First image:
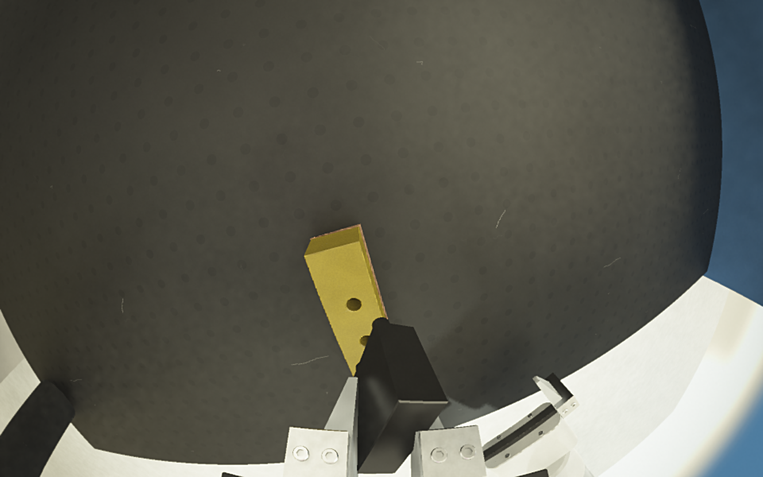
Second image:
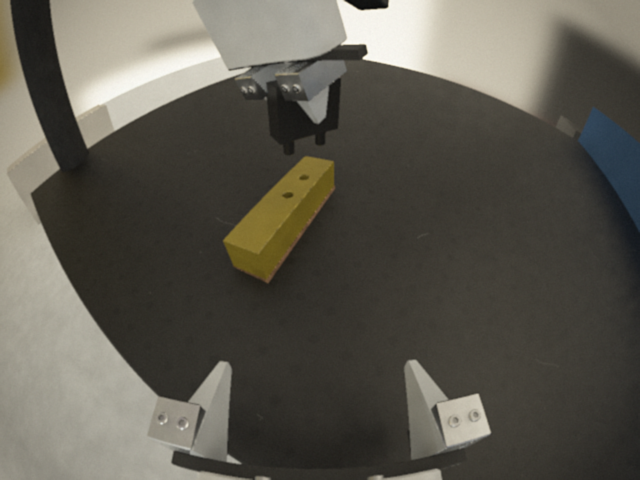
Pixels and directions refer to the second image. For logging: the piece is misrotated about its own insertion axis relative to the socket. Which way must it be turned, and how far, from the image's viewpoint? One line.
counterclockwise 33 degrees

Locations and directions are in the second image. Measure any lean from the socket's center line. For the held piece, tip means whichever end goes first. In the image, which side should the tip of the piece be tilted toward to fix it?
Right

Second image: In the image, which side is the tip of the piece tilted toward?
Left

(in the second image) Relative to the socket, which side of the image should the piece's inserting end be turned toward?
Right

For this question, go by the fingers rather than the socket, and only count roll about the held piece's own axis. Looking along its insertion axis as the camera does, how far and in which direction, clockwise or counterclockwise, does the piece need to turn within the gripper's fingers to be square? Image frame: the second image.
It needs to turn 19° counterclockwise in the fingers.

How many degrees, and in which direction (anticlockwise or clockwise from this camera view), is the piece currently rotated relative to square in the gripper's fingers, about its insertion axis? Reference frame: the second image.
19°, clockwise

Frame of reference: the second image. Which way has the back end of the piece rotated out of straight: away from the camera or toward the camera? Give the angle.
Toward the camera, 5°

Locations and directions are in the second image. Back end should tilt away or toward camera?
away

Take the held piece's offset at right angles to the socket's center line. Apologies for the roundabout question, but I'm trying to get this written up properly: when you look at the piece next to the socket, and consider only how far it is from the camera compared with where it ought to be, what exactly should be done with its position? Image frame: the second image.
Move it closer to the camera

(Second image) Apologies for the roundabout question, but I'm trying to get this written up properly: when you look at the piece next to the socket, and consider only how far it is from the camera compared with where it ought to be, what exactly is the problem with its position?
It's too far from the camera

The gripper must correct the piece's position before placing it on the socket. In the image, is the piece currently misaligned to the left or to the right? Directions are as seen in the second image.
To the right
